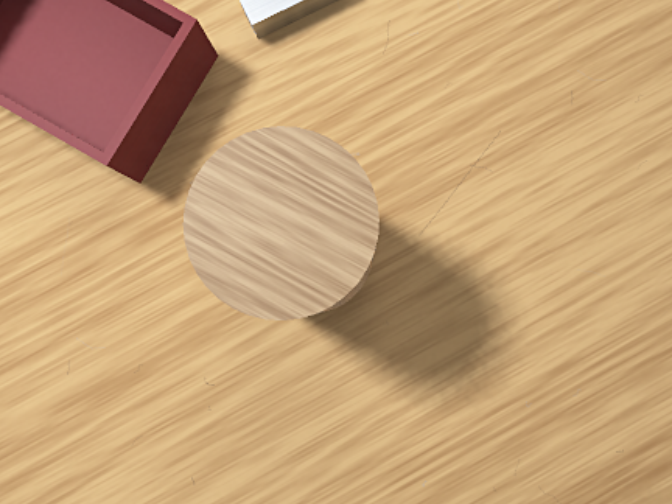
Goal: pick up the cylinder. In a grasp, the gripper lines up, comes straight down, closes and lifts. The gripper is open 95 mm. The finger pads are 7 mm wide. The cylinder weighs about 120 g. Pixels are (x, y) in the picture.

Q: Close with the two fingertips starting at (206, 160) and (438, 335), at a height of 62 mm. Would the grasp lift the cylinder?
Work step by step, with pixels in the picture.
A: Way in: clear.
The fingers overlap it by 20 mm from their tips.
Width at the pads: 55 mm
Once gripped, the pads press on it head-on.
Weight: about 120 g
Center of mass: (299, 239), 2 mm horizontally from the middle of where it's gripped
The pads can hold that.
Answer: Yes
